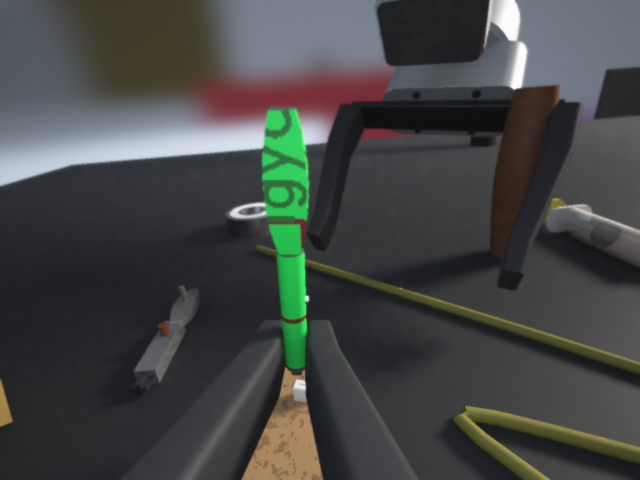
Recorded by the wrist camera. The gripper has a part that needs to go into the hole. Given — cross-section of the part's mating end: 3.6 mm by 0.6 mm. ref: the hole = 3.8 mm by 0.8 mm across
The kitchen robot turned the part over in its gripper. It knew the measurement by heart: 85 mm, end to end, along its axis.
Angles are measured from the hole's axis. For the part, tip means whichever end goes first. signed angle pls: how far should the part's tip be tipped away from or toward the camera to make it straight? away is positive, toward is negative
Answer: -7.2°
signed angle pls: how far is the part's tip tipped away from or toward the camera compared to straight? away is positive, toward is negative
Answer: +7.2°
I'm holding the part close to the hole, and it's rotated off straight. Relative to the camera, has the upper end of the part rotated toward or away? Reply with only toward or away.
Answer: toward
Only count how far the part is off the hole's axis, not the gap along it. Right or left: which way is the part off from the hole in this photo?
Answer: It's off to the left.
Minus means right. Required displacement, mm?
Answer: -1.7 mm
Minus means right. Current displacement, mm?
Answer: 1.7 mm
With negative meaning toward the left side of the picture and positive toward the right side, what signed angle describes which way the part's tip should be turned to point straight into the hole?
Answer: +3.0°
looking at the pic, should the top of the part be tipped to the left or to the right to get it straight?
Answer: left
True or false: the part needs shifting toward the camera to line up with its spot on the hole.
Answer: False
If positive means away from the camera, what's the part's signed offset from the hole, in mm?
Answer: -3.4 mm
